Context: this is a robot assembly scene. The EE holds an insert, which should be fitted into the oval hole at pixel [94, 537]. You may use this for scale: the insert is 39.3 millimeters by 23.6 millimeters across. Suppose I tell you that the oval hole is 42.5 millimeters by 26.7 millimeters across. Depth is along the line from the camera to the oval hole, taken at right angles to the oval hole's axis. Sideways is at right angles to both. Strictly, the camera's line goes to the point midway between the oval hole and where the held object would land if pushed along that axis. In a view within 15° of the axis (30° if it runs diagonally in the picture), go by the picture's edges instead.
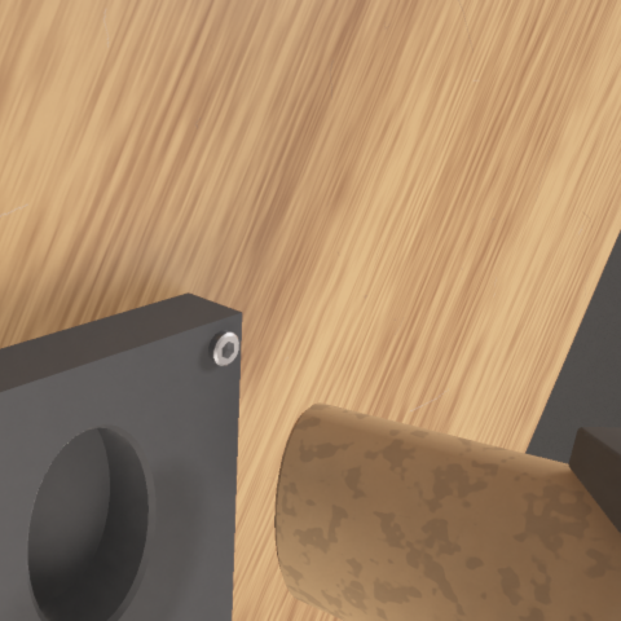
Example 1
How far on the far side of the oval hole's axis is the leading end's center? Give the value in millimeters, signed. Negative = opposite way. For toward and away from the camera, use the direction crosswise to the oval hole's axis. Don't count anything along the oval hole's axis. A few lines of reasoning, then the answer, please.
Leading end at (307, 501), oval hole at (94, 537)
Gap along the axis ≈ 16.8 mm
Pushed straight in, it lands at (241, 464)
Its miss has a component of 85.1 px to the far side
Scale that way ≈ 3.36 px/mm
Offset = 85.1 / 3.36 = 25.3 mm
Final answer: 25.3
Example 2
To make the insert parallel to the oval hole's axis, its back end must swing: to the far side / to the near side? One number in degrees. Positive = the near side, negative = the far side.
2
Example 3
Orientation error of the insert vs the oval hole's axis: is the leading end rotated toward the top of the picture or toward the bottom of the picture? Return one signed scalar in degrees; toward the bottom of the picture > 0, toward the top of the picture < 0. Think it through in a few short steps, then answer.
Leading end at (307, 501)
30 mm back along its center line: (473, 560)
If it were straight, that would be at (459, 587)
The difference has a component of 31.2 px toward the top of the picture
At about 6.3 px/mm, that's 31.2 / 6.3 = 5.0 mm
Its back end leans asin(5.0 / 30) = 10° that way, so its leading end points toward the bottom of the picture
Final answer: 10
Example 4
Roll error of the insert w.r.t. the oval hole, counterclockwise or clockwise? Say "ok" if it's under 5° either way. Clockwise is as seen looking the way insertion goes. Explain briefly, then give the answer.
Across its leading end, its midline runs from (307, 410) to (307, 587)
Matched to the oval hole, that would run from (305, 411) to (309, 585)
So it's rolled about 2° clockwise
Final answer: ok
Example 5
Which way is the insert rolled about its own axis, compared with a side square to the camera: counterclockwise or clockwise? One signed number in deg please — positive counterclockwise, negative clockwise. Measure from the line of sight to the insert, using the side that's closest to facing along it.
32
